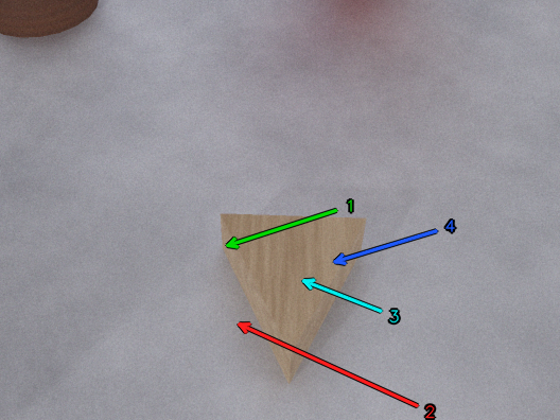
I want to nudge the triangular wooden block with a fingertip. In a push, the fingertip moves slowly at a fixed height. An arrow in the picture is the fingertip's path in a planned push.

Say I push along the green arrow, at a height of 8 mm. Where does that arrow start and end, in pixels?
From (335, 210) to (227, 245)

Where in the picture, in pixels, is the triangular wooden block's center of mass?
(291, 274)

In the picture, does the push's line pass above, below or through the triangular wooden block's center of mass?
Above it

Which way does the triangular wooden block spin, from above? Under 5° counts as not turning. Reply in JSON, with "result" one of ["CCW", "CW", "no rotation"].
{"result": "CCW"}
